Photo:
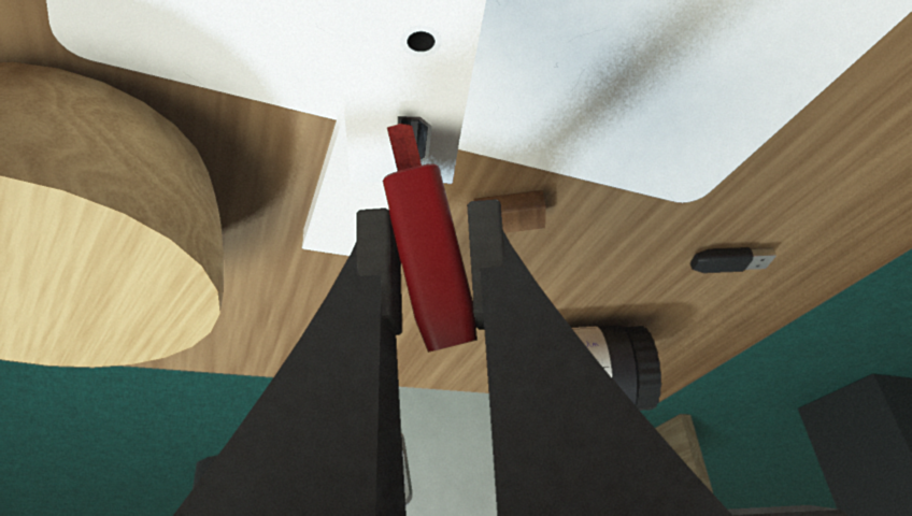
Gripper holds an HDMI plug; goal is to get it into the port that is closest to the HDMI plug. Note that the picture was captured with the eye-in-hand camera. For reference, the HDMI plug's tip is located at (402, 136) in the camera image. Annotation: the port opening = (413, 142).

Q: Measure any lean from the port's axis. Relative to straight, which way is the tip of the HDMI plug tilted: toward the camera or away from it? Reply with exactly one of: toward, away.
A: toward

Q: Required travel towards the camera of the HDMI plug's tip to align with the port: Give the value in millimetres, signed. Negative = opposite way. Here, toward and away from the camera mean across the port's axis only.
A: -5.1

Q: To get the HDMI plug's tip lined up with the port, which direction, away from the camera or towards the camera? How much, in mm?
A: Away, 5.1 mm

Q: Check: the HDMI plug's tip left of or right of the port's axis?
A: Left

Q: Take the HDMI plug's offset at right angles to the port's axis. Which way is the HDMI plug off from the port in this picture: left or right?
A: left

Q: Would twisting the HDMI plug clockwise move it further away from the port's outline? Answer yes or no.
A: No

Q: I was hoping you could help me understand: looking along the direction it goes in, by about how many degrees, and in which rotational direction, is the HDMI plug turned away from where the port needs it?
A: 10° counterclockwise
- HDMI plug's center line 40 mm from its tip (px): (452, 342)
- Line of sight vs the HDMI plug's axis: 70°
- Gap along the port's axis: 2.3 mm
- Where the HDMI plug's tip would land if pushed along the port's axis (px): (402, 126)
